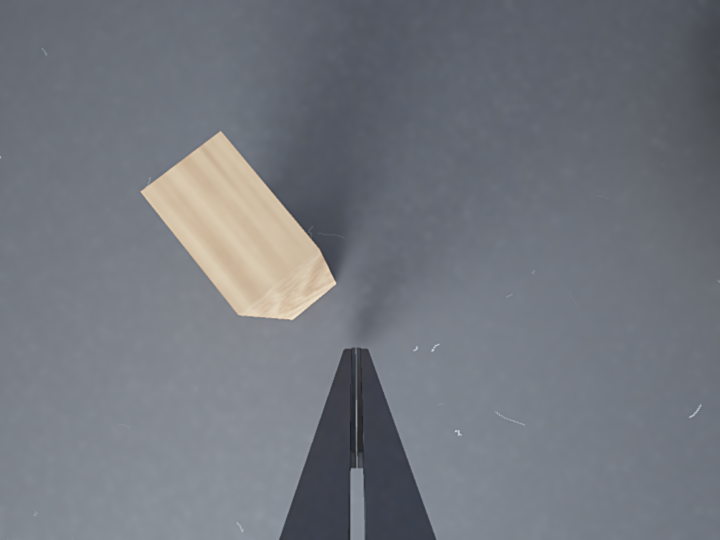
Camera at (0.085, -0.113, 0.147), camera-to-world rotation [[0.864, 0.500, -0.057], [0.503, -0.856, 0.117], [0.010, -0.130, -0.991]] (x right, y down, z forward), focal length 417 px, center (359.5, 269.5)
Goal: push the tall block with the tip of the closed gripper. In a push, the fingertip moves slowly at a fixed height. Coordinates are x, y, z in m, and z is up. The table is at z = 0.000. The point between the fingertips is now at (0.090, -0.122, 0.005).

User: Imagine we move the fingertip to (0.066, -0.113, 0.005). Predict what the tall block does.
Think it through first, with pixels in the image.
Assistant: The push goes from (356, 354) to (307, 293).
In the image, it goes mostly up.
The center of mass is at (266, 251). Projected to the push's height, it's at (284, 265).
The push's line passes through the center of mass.
Pushing up, through the center of mass, slides it with almost no turn.
Answer: It slides along with almost no turn.
